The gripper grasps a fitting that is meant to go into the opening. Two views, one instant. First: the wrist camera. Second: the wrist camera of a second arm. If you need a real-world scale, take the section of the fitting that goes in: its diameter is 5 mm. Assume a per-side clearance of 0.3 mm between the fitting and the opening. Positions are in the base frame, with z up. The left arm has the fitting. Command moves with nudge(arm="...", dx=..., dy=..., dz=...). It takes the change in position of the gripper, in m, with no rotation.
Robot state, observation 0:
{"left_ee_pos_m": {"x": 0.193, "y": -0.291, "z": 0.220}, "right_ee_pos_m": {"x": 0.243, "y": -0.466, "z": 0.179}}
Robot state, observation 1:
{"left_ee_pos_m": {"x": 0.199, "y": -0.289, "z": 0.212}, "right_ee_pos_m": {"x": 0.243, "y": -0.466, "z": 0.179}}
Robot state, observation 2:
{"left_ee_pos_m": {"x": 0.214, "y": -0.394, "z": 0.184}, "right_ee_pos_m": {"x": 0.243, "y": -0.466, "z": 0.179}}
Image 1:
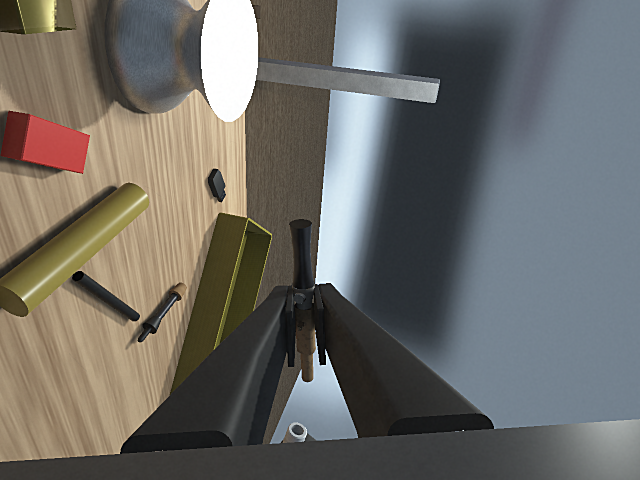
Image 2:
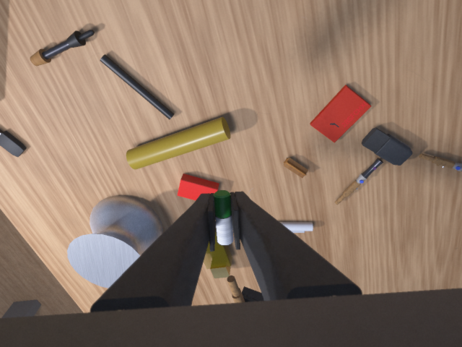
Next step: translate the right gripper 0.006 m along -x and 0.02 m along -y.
nudge(arm="right", dx=-0.006, dy=-0.020, dz=0.000)
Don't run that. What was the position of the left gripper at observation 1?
{"x": 0.199, "y": -0.289, "z": 0.212}
